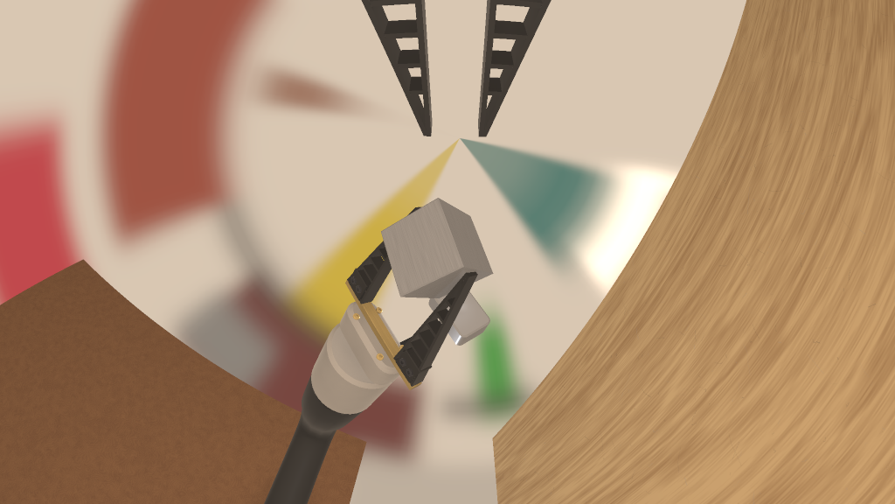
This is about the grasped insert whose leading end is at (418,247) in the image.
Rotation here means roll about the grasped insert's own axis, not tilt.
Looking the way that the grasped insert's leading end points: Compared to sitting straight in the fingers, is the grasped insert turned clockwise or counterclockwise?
counterclockwise
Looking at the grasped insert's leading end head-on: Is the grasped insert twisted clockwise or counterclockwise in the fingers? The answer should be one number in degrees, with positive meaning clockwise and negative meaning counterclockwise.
17
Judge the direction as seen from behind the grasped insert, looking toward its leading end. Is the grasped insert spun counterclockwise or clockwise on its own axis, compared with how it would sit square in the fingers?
counterclockwise
